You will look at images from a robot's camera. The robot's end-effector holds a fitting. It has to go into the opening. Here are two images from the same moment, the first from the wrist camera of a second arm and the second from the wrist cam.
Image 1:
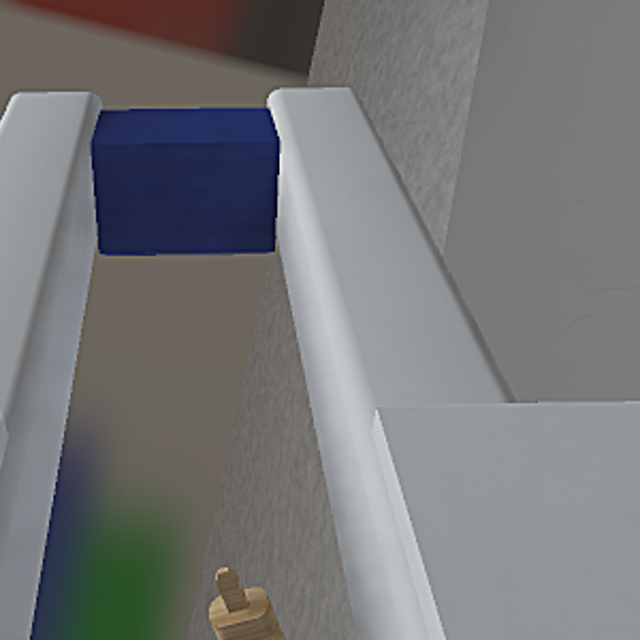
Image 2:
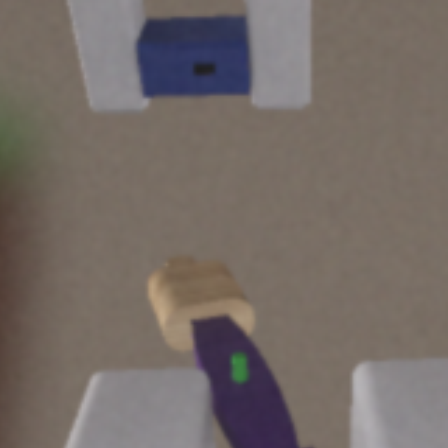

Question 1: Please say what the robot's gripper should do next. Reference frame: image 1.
Swing the fitting's back end 19 degrees to the left and 8 degrees away from the viewer, pivoting on its tip. Move the fitting 3.0 mm to the left and 0.9 mm toward the viewer. Then push it straight in.

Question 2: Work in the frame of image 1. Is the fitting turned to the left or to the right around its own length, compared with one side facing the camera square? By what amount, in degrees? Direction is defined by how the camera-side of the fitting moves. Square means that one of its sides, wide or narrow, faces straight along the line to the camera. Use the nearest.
Hard to tell from this view: probably between 27 degrees left and 5 degrees right. I'd look again from closer, or from another side.
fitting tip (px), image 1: (223, 570)
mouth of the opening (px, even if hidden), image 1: (204, 238)
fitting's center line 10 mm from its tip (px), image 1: (240, 612)
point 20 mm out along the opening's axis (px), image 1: (205, 357)
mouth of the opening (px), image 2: (204, 69)
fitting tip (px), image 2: (177, 259)
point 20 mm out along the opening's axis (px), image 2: (193, 111)
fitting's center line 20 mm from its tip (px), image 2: (207, 321)
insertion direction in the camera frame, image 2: [0.05, -0.68, 0.73]
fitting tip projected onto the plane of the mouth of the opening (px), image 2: (220, 72)
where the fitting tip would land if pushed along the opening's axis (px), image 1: (228, 234)

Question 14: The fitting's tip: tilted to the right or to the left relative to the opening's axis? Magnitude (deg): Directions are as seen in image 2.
15 degrees left

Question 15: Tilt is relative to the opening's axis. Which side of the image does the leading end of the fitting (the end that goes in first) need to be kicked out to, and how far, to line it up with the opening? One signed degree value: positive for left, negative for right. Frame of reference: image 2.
-15°
